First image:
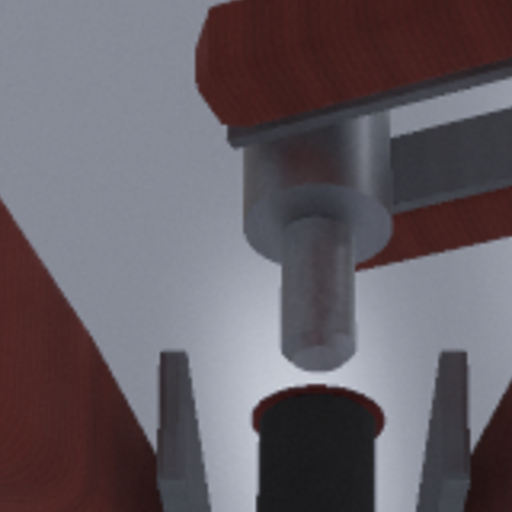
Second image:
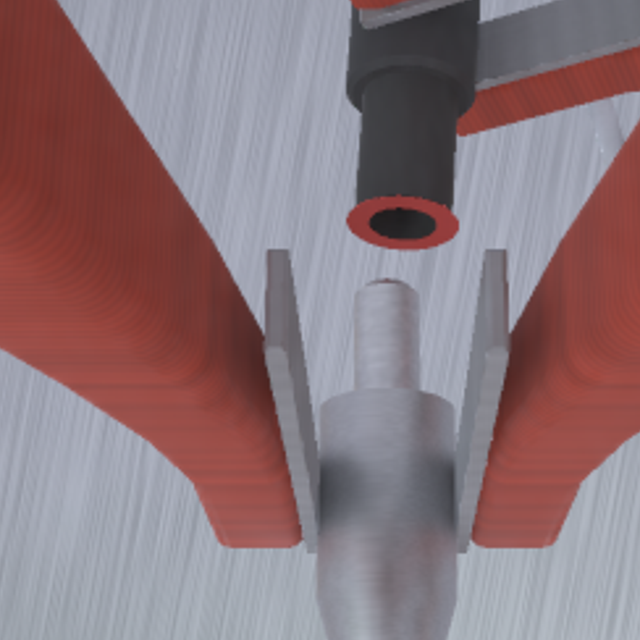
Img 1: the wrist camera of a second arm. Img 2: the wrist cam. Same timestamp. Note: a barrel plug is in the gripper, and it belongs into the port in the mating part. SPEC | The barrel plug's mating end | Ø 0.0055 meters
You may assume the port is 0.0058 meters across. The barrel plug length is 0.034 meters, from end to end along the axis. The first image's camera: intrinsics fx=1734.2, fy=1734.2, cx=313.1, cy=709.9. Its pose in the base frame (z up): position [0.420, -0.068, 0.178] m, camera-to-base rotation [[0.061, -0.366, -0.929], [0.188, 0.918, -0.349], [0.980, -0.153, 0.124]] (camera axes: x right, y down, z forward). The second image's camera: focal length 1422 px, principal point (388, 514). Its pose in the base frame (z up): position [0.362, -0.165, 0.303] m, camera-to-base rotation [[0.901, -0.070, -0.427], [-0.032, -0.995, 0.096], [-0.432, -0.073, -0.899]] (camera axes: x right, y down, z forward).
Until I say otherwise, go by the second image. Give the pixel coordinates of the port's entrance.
(402, 223)

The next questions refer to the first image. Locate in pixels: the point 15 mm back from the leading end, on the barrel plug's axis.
(317, 183)

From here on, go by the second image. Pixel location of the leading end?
(386, 288)

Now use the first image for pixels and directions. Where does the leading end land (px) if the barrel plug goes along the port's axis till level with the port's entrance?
(317, 429)

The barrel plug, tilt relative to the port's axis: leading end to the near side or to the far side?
far side

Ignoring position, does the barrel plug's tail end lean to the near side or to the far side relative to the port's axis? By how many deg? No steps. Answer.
near side, 3°

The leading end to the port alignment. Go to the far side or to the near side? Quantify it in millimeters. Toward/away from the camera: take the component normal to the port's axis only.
near side, 1.1 mm

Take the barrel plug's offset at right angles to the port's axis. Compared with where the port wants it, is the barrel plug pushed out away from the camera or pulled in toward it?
Pushed out

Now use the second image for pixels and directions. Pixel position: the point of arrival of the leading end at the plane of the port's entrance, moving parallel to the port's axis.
(390, 225)

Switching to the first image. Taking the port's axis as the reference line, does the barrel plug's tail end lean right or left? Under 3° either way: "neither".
neither

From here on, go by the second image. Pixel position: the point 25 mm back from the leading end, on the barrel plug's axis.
(387, 580)

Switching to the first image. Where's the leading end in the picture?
(318, 359)

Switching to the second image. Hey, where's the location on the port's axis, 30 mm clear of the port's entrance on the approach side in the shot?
(382, 568)

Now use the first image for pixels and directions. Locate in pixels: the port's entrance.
(317, 421)

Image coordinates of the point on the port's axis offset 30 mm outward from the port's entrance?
(323, 82)
